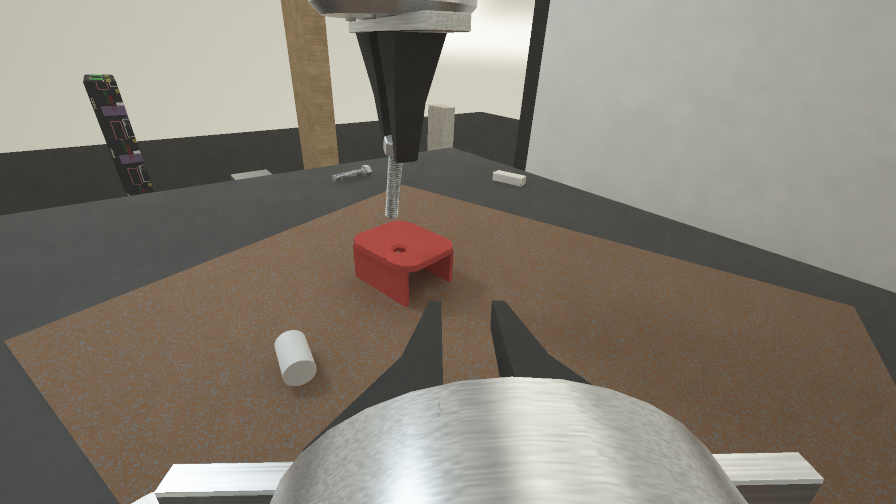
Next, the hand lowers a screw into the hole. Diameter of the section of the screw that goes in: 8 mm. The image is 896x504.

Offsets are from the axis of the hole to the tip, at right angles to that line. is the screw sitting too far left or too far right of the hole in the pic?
too far left
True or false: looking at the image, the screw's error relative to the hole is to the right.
False
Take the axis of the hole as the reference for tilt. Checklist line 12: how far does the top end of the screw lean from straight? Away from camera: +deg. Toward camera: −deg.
-14°
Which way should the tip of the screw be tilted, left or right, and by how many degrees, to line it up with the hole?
Right, 5 degrees
